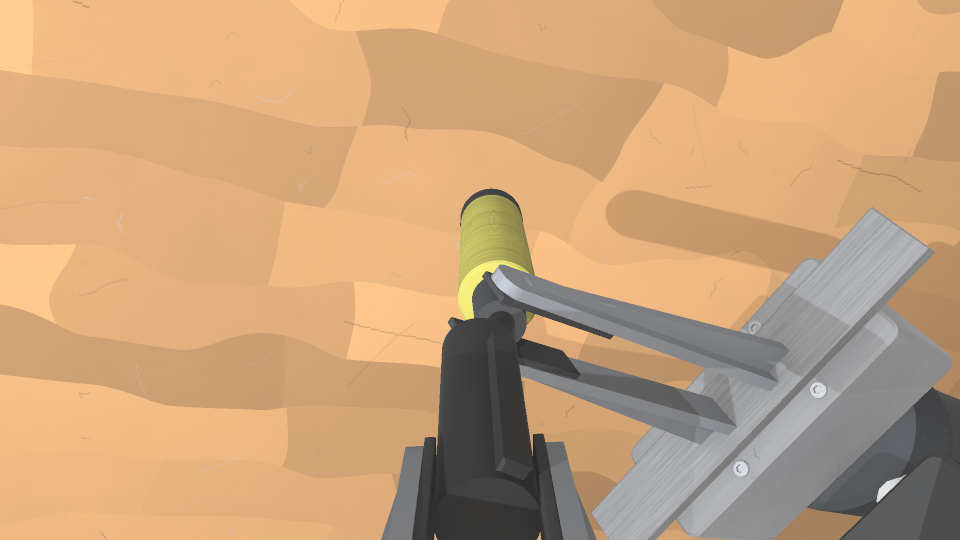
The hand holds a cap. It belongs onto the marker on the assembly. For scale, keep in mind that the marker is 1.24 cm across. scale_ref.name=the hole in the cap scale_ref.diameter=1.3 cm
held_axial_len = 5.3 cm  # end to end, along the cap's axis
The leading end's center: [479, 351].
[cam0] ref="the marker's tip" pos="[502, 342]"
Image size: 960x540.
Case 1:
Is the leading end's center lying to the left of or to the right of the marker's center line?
left
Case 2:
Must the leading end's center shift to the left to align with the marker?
no
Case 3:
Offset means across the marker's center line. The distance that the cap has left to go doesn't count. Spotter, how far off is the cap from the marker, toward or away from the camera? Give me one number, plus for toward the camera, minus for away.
-0.9 mm
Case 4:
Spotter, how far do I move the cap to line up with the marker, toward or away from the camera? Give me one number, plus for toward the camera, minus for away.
+0.9 mm
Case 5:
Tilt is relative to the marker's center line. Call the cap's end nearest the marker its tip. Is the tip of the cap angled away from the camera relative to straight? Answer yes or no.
no
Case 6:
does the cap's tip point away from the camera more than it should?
no
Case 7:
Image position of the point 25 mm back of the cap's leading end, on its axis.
[482, 416]
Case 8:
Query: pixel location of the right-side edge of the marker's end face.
[511, 342]
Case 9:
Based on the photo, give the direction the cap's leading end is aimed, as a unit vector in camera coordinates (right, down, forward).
[-0.02, -0.36, 0.93]
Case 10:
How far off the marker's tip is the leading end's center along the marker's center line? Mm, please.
1.6 mm
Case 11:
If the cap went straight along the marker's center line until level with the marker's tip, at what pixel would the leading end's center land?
[479, 348]
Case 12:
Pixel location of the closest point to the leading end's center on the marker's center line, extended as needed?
[502, 346]
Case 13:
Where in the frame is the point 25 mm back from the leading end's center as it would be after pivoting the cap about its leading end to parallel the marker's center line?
[480, 413]
